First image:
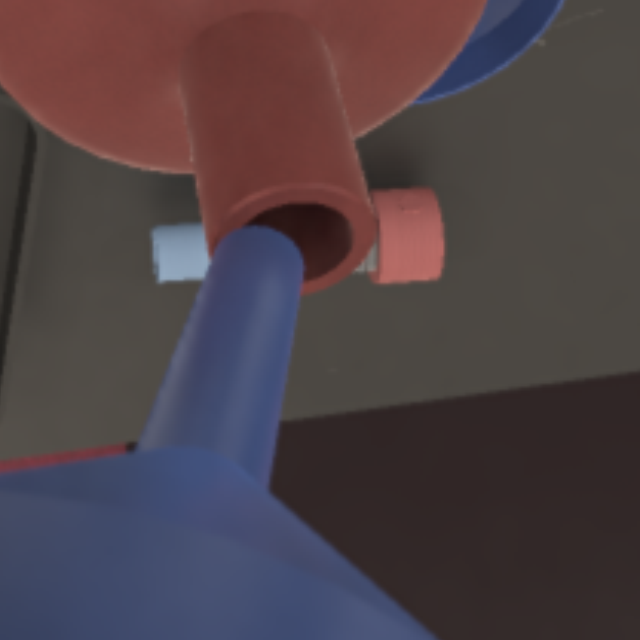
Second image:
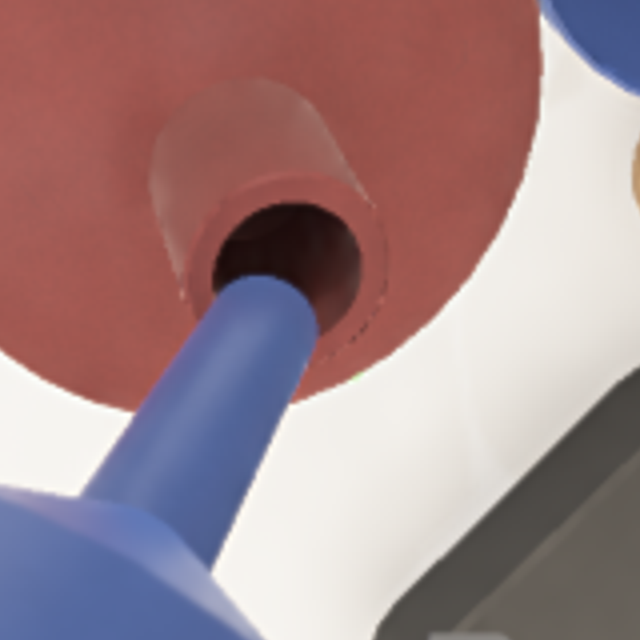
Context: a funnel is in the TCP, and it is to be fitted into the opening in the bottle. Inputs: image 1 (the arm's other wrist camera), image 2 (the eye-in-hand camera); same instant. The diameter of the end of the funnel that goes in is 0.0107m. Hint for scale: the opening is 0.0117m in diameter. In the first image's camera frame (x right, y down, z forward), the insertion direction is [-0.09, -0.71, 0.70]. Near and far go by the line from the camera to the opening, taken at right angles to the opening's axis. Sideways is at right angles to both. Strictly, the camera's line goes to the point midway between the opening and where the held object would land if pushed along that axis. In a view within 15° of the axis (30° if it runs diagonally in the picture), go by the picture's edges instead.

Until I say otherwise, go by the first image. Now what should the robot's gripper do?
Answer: Swing the funnel's tail end 13 degrees right and 21 degrees farther from the camera, pivoting on its tip. Shift the funnel 3.6 mm right and 0.9 mm farther from the camera. Then guide it straight in.
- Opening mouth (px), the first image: [293, 244]
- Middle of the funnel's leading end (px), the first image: [258, 265]
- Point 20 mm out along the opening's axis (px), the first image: [331, 416]
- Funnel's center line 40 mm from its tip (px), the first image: [177, 552]
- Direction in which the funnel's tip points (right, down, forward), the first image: [0.22, -0.46, 0.86]
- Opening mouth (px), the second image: [287, 276]
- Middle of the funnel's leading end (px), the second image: [263, 327]
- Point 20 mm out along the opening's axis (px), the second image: [333, 380]
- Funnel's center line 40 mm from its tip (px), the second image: [94, 620]
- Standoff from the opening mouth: 2.5 mm
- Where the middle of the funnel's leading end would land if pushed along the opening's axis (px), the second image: [258, 315]
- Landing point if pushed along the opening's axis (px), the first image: [254, 246]
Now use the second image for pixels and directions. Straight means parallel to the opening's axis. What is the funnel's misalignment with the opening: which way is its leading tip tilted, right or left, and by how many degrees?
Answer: Right, 24 degrees
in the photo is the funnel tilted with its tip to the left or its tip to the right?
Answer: right
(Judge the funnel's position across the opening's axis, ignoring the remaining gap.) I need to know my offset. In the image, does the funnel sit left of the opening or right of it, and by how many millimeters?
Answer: Left of it, 3.2 mm
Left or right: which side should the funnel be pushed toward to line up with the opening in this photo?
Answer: right
